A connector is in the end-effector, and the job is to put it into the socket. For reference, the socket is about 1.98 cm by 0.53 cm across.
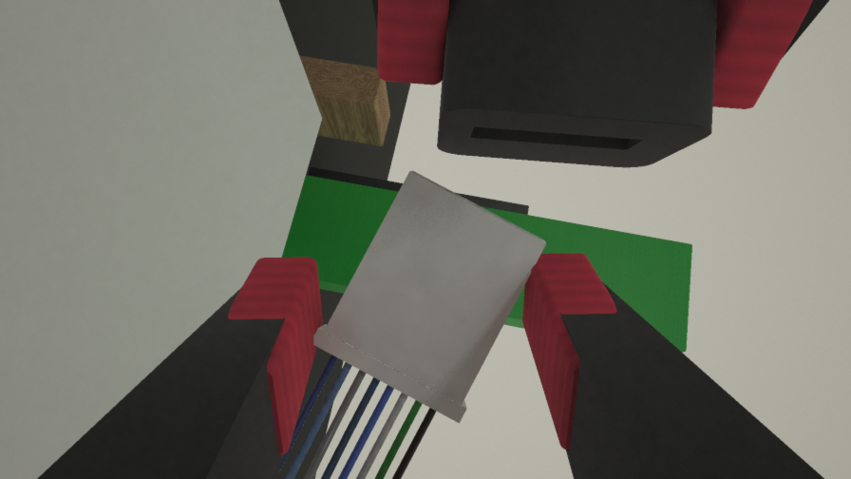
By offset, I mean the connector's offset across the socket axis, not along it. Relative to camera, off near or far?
Far
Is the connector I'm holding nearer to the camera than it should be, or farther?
It's farther than it should be.
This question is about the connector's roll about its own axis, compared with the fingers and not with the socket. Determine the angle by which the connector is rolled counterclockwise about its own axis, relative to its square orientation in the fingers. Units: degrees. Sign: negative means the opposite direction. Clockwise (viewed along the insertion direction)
0.6
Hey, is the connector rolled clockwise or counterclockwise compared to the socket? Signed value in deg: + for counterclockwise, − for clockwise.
0.0
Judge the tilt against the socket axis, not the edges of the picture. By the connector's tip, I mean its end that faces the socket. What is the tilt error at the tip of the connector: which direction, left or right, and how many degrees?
Right, 23.7°
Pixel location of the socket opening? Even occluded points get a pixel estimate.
(553, 138)
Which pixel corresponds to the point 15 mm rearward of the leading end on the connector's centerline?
(421, 311)
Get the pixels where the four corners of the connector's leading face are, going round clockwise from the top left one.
(410, 169), (547, 241), (540, 242), (411, 174)
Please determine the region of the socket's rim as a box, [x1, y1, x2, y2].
[470, 126, 643, 149]
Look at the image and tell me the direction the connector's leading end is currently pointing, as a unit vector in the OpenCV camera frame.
[0.47, -0.88, 0.03]
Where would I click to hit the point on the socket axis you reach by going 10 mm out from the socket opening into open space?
(548, 220)
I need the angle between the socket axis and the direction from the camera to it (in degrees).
75.7
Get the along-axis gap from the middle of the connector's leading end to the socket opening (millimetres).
8.5
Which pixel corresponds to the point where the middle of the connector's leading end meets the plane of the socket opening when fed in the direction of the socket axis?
(482, 141)
